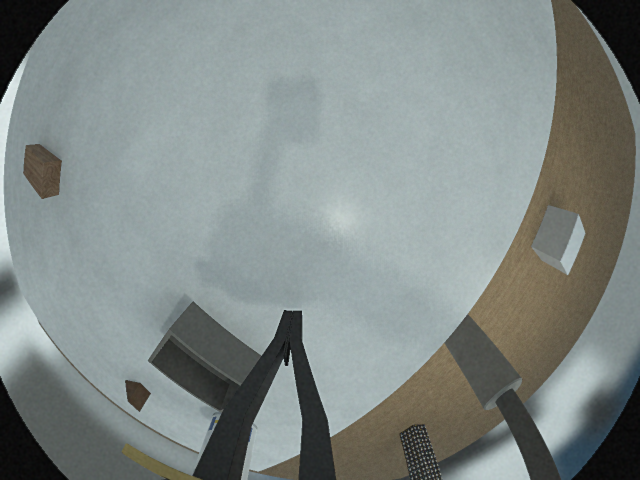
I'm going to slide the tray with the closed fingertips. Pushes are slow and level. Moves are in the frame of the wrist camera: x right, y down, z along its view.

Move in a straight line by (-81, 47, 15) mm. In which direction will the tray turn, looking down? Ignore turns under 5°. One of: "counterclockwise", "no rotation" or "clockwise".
counterclockwise

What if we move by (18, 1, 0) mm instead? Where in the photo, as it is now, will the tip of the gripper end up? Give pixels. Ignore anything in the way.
(318, 317)
